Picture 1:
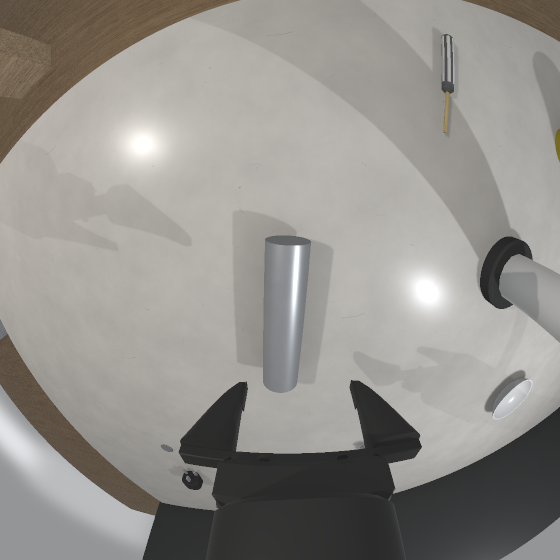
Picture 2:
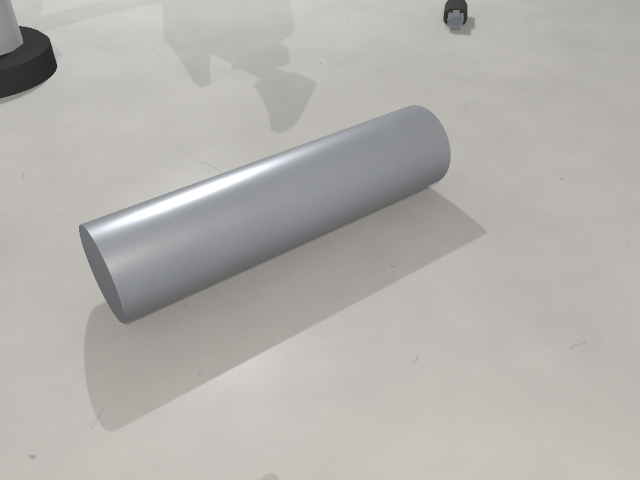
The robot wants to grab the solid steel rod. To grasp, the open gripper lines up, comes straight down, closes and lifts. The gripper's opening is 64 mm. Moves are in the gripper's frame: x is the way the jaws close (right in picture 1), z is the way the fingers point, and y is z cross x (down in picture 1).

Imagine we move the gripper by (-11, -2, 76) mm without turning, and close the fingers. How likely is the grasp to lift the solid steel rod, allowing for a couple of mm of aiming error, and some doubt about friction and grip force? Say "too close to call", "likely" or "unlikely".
unlikely
